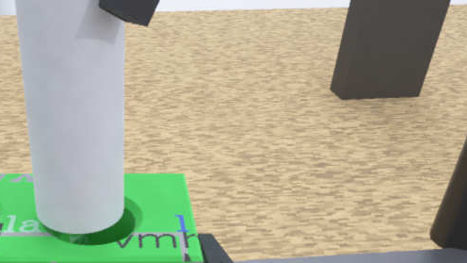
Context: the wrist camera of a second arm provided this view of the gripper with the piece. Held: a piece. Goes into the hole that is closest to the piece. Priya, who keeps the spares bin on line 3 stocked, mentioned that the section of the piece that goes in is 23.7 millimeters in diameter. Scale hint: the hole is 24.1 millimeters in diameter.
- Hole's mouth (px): [92, 215]
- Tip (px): [80, 209]
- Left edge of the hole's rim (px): [48, 217]
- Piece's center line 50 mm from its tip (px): [70, 15]
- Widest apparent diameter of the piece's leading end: 87 px
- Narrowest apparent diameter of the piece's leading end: 46 px
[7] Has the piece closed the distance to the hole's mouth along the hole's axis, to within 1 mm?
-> No
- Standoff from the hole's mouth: 3 mm
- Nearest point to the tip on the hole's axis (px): [92, 206]
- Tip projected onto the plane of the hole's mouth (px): [80, 218]
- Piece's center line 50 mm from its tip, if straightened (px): [70, 15]
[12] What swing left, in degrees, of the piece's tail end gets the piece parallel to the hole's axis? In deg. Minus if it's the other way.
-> 0
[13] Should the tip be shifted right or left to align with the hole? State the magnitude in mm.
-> Right, 3 mm
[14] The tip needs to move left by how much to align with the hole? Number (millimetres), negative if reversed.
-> -3
